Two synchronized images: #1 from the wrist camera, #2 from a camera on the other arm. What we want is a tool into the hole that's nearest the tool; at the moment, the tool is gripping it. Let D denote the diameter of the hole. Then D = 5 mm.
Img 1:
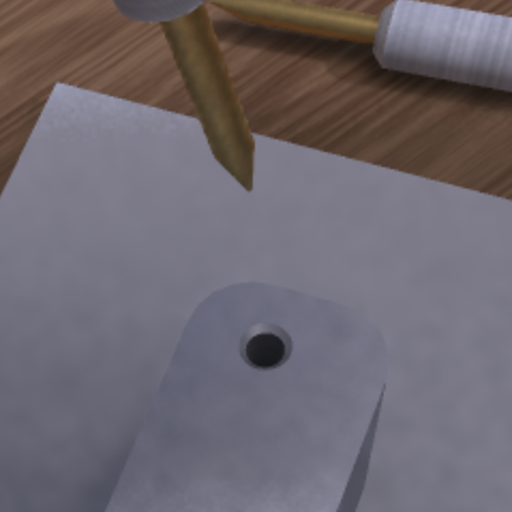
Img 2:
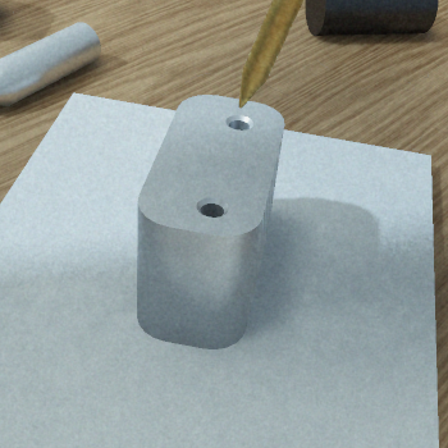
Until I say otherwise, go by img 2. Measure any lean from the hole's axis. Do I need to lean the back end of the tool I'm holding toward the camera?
No.

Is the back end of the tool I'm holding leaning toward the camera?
Yes.

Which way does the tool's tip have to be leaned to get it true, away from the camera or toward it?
Toward

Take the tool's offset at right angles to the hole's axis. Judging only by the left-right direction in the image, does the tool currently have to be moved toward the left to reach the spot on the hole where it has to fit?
Yes

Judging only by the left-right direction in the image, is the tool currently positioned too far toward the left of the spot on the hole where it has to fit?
No

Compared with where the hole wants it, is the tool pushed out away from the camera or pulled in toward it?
Pulled in

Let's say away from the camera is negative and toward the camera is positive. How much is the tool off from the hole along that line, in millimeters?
+4.6 mm

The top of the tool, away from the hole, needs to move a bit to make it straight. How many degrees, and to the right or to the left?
16° to the left

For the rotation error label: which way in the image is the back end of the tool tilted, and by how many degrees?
Right, 16°
